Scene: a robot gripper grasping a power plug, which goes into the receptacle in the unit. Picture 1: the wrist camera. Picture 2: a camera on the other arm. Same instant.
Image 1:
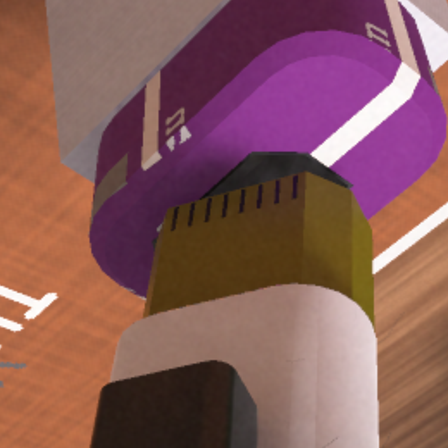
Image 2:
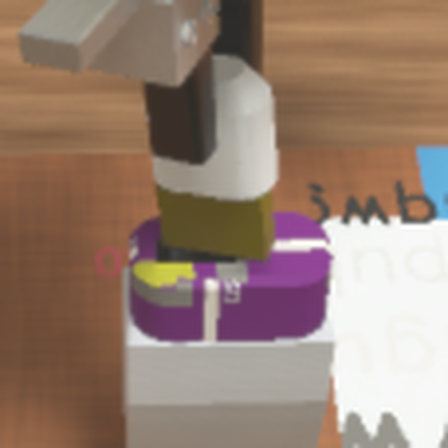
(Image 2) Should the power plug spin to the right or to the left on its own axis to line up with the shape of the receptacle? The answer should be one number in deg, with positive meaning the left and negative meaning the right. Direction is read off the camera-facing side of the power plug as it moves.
-24

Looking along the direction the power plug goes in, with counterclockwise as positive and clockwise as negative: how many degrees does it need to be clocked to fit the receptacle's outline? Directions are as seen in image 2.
24°

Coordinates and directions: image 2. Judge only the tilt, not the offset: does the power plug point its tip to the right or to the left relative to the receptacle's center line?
right

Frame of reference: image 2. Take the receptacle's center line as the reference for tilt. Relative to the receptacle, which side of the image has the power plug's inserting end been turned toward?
Right
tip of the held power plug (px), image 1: (255, 221)
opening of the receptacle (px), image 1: (239, 223)
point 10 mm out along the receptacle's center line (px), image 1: (243, 287)
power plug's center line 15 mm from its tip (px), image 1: (245, 330)
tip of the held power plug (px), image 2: (222, 238)
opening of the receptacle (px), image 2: (211, 245)
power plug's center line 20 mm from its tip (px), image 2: (214, 163)
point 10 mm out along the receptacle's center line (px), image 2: (212, 209)
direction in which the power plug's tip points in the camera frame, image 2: [0.16, 0.76, 0.63]
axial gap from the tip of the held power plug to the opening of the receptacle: 1.7 mm
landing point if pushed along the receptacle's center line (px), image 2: (222, 244)
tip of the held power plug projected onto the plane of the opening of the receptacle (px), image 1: (254, 211)

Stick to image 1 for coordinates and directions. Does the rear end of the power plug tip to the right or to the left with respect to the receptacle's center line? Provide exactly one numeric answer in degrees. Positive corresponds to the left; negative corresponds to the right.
7
